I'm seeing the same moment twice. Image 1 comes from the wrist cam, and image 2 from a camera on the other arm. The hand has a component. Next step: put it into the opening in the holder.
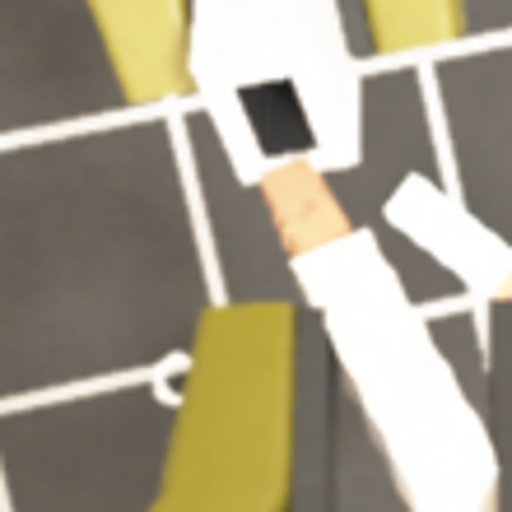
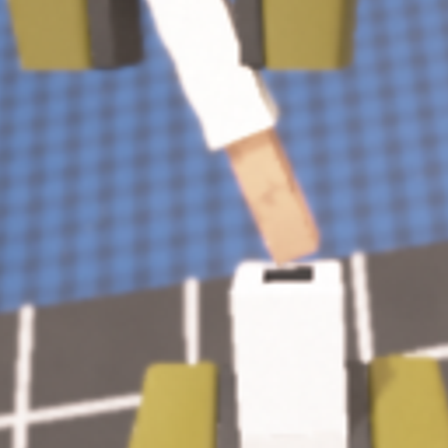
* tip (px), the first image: (293, 195)
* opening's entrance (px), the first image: (277, 118)
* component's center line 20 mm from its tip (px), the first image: (373, 340)
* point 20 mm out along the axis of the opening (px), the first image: (270, 291)
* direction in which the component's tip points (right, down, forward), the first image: [-0.44, -0.64, 0.64]
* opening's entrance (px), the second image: (288, 275)
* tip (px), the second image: (298, 251)
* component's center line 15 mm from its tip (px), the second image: (240, 114)
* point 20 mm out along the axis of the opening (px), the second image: (277, 67)
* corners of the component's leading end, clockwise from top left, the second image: (280, 251), (319, 236), (317, 250), (276, 266)
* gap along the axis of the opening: 1.0 mm
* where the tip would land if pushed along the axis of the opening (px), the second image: (299, 260)
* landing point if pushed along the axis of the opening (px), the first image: (294, 187)
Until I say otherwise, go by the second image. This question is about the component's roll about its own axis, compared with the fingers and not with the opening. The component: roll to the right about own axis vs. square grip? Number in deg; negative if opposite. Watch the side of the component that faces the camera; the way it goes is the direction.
+10
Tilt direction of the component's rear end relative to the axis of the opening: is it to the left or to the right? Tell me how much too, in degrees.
20 deg left
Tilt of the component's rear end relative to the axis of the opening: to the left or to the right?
left
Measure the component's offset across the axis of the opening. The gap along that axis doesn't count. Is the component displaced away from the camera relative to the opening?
Yes
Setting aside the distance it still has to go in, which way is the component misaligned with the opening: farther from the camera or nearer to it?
Farther
